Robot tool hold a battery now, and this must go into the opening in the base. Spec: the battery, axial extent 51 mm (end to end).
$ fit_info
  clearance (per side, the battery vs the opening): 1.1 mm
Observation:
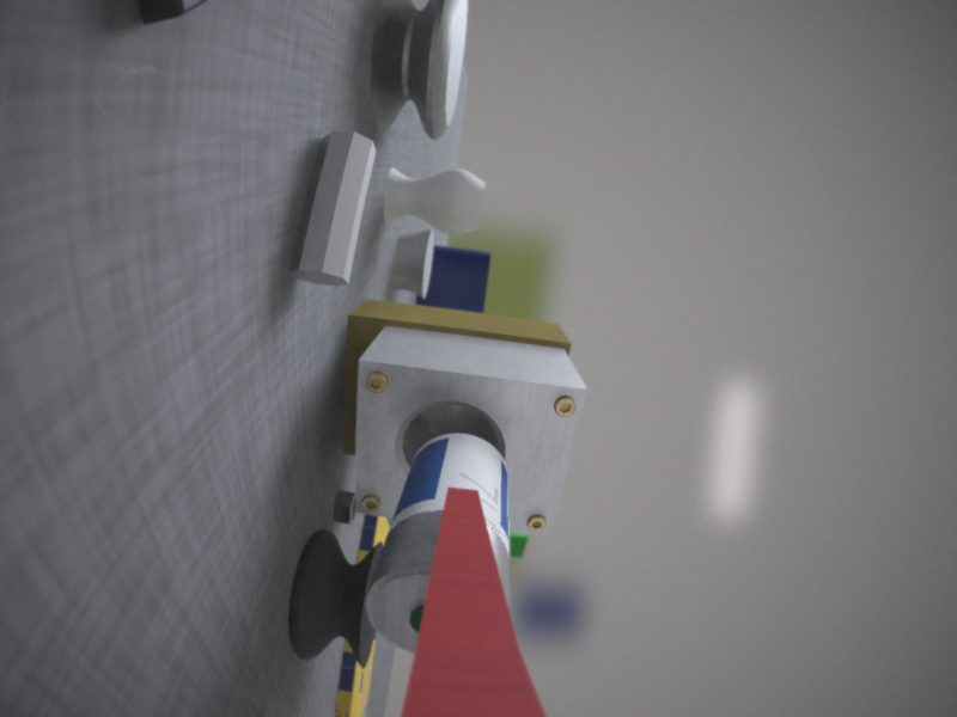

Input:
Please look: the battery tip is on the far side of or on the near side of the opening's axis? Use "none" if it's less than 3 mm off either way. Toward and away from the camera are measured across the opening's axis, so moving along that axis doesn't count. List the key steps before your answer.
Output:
Tip at (459, 475), opening at (449, 451)
Gap along the axis ≈ 11.9 mm
Pushed straight in, it lands at (460, 453)
Its miss has a component of 1.0 px to the far side
Scale that way ≈ 2.98 px/mm
Offset = 1.0 / 2.98 = 0.3 mm
So: none
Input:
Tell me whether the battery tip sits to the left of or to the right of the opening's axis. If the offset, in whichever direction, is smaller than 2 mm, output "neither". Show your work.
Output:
Tip at (459, 475), opening at (449, 451)
Gap along the axis ≈ 11.9 mm
Pushed straight in, it lands at (460, 453)
Its miss has a component of 11.2 px right
Scale that way ≈ 3.46 px/mm
Offset = 11.2 / 3.46 = 3.2 mm
So: Right
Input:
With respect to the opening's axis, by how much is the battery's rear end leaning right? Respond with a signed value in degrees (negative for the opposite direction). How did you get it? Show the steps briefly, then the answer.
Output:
Tip at (459, 475)
10 mm back along its center line: (455, 496)
If it were straight, that would be at (457, 497)
The difference has a component of 1.9 px left
At about 4.04 px/mm, that's 1.9 / 4.04 = 0.5 mm
Its rear end leans asin(0.5 / 10) = 3° that way, so its tip points right
So: -3
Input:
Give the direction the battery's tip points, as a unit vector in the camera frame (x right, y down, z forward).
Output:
[0.06, -0.32, 0.95]
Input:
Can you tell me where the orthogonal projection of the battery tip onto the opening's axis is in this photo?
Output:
(447, 473)
